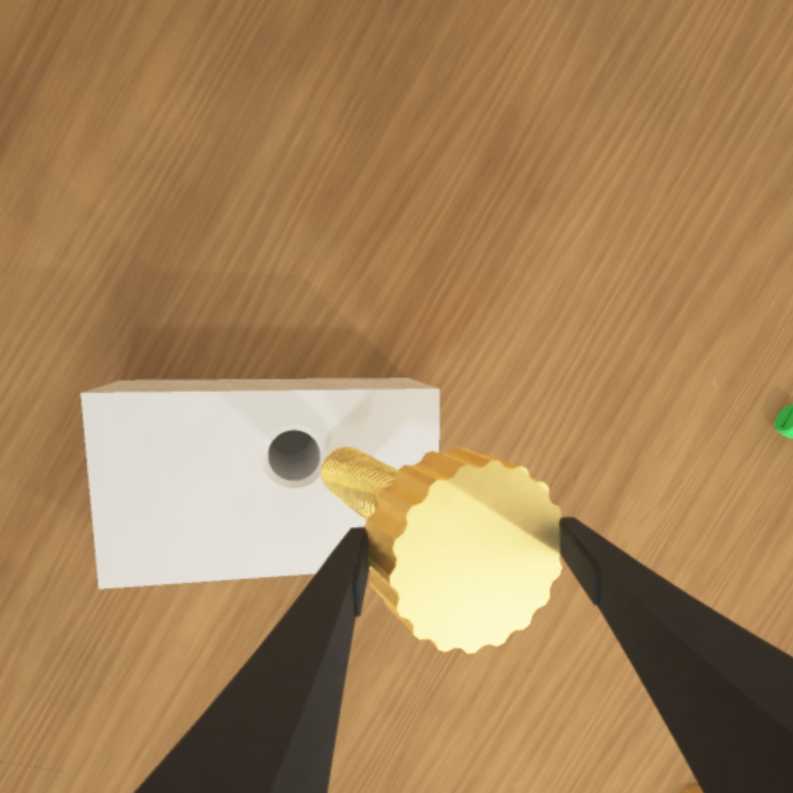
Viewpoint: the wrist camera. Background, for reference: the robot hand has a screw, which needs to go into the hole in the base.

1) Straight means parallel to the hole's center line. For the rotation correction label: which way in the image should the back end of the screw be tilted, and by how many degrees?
Left, 12°

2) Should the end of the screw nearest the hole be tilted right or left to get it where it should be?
right

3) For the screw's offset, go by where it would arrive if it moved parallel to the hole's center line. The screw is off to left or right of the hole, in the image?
Right

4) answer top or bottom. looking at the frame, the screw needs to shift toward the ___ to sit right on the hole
top

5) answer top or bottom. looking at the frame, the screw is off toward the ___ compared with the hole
bottom

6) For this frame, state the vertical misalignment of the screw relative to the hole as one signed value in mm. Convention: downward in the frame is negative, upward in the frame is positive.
-2.6 mm
